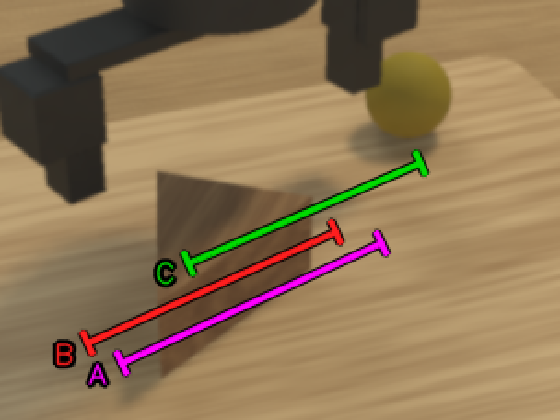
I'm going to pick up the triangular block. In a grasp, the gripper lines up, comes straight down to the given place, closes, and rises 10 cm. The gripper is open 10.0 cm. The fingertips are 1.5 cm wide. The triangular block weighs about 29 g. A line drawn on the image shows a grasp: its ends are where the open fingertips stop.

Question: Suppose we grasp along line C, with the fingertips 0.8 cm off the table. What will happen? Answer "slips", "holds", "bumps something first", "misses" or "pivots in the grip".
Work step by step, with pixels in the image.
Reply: Open fingertips: [188, 263] and [420, 163]
Way in: a finger hits the triangular block at [156, 209].
Answer: bumps something first
